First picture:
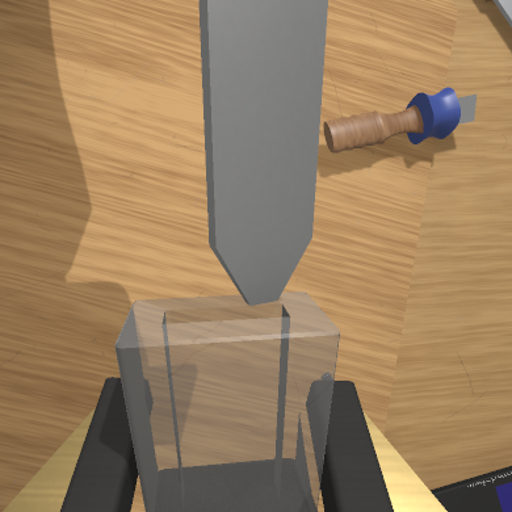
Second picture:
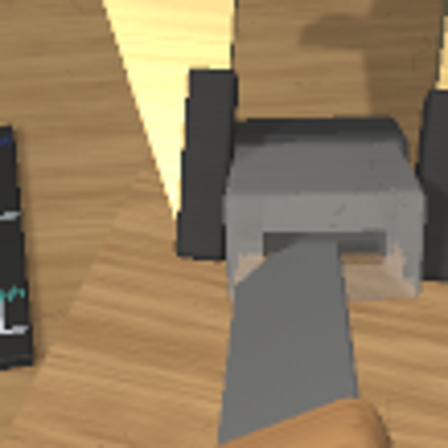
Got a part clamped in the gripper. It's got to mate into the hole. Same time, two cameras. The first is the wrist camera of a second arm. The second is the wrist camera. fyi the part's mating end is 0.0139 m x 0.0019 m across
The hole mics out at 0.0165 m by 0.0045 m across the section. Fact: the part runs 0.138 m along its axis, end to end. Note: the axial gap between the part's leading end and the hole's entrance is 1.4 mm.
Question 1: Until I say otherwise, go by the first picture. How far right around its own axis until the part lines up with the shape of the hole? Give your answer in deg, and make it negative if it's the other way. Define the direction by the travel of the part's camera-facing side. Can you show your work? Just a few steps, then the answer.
Across its leading end, its midline runs from (248, 304) to (275, 299)
Matched to the hole, that would run from (246, 303) to (278, 301)
So it's rolled about 22° right
Answer: -22
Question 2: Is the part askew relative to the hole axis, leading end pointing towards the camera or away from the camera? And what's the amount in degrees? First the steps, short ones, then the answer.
Leading end at (262, 302)
20 mm back along its center line: (265, 132)
If it were straight, that would be at (265, 130)
The difference has a component of 1.1 px away from the camera
At about 0.95 px/mm, that's 1.1 / 0.95 = 1.2 mm
Its back end leans asin(1.2 / 20) = 3° that way, so its leading end points towards the camera
Answer: Towards, 3 degrees
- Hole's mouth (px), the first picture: (225, 313)
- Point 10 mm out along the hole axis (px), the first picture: (223, 238)
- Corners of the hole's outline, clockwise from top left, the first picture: (164, 310), (282, 304), (290, 316), (162, 324)
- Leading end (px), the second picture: (287, 251)
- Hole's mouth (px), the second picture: (324, 248)
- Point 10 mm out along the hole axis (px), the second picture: (327, 269)
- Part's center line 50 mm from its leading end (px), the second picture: (288, 414)
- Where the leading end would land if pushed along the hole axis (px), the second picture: (287, 248)
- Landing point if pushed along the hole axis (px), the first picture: (262, 311)
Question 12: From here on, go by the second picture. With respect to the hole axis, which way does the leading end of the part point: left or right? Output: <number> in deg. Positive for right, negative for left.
0
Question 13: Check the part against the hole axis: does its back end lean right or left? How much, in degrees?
0 degrees
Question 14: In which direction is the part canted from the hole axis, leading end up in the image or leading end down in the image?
Up
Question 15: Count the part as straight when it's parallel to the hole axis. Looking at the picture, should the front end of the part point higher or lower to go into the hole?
lower
